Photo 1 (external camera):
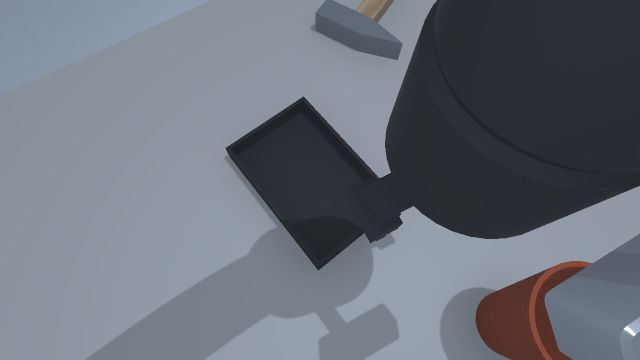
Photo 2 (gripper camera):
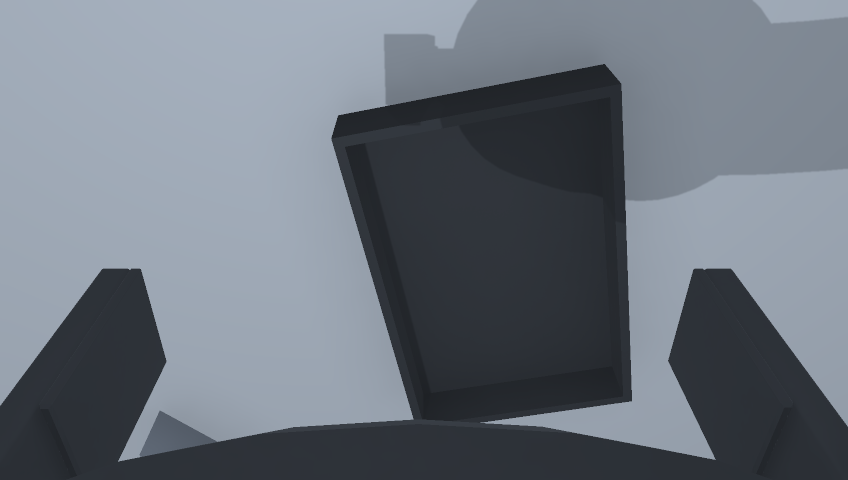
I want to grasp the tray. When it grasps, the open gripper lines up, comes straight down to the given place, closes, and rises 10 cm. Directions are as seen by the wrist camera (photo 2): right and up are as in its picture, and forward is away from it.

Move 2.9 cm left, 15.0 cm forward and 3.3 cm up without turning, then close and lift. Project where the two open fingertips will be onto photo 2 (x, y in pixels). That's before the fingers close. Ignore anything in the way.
(245, 183) and (447, 183)

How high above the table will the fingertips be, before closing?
1.6 cm

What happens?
It's held firmly, and lifts cleanly.

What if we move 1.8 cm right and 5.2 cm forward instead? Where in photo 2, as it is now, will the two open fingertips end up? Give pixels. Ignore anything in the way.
(330, 289) and (668, 289)

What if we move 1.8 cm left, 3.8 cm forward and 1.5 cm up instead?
(145, 223) and (520, 223)
